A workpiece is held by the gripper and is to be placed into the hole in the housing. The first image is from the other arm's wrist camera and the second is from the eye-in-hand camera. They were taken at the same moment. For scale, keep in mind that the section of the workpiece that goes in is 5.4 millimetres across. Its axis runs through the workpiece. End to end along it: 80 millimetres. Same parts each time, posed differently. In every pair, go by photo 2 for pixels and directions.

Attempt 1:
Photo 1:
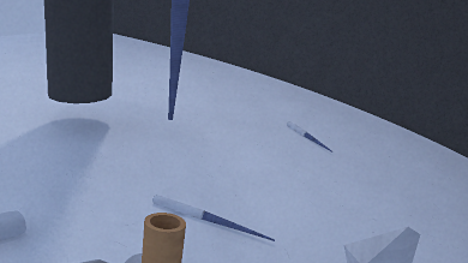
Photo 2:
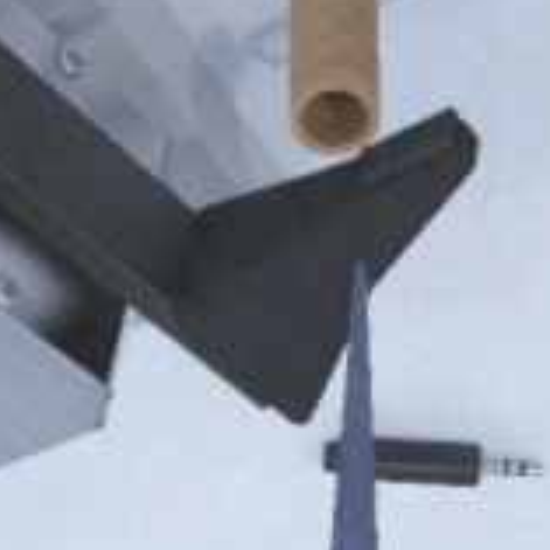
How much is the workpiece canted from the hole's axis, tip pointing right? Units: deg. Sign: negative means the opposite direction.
1.8

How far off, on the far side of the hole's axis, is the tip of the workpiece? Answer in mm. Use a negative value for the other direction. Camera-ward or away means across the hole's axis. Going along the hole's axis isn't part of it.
-2.3

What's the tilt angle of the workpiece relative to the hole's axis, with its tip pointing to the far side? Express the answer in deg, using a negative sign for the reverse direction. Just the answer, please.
-2.5

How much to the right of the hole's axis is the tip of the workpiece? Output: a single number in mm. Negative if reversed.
2.5

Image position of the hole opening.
[334, 118]

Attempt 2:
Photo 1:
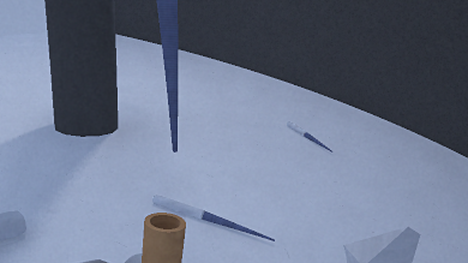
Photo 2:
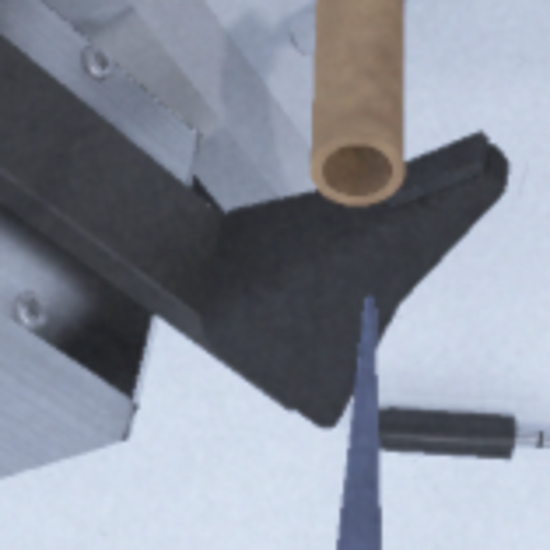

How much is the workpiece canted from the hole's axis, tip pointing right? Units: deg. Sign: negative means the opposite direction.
1.3

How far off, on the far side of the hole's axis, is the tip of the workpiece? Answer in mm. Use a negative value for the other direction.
0.0

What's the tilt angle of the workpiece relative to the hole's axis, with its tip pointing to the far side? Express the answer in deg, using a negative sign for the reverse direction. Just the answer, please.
6.6

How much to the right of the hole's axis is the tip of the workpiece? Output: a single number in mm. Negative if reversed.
1.5

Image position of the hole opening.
[357, 171]

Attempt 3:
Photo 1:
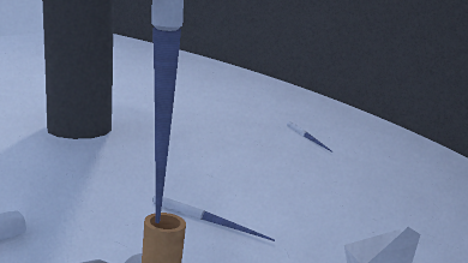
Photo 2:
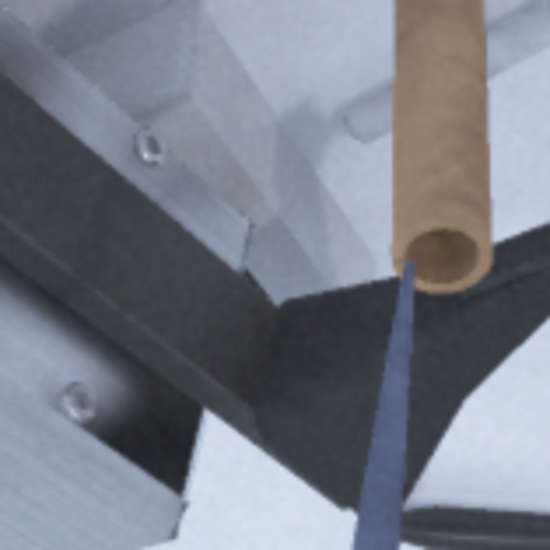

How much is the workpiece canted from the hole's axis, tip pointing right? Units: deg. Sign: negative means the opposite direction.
5.1

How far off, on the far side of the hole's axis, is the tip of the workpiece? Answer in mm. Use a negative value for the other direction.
-0.3

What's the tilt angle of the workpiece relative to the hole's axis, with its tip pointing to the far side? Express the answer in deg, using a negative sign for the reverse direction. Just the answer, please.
-2.0

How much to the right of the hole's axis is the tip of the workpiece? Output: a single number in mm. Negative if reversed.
-3.1

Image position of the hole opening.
[442, 256]

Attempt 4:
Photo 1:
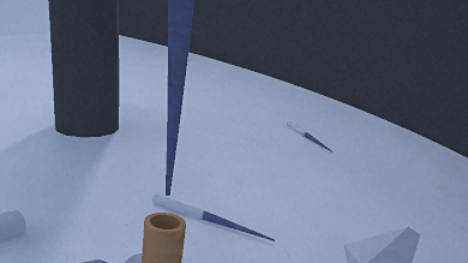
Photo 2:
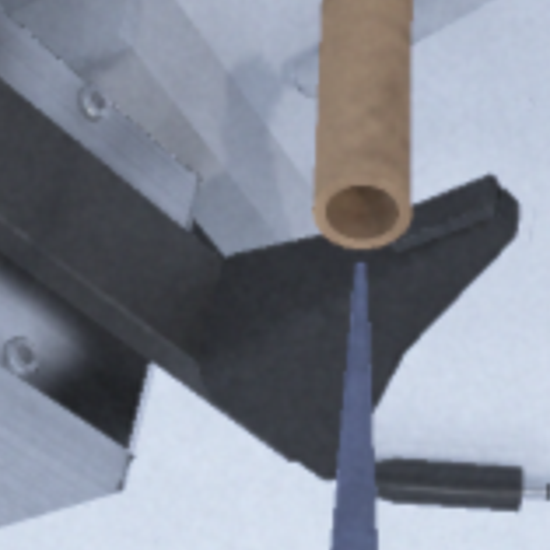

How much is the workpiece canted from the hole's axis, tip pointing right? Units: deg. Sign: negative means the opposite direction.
0.0

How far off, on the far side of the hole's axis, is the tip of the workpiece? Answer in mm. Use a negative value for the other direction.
0.0

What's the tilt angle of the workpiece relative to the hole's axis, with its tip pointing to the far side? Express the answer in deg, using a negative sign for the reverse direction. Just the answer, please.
0.0

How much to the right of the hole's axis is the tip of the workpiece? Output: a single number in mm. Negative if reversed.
0.0

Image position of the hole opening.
[362, 212]
